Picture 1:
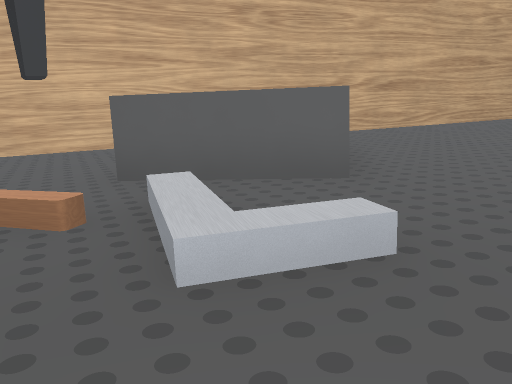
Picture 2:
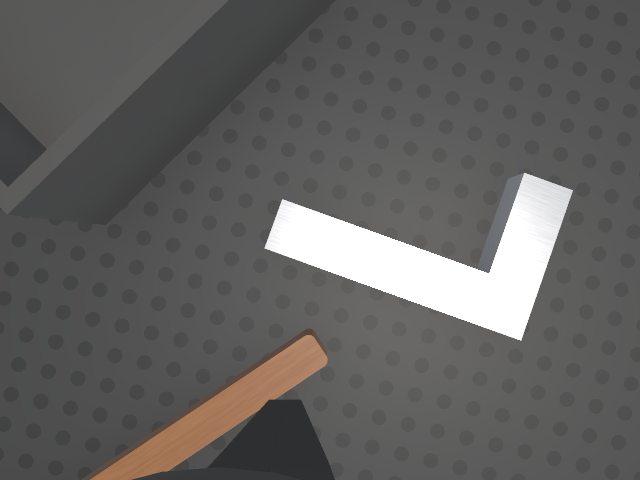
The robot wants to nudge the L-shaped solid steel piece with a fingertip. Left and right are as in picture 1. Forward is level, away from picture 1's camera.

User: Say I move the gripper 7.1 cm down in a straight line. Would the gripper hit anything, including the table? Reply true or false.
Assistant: true
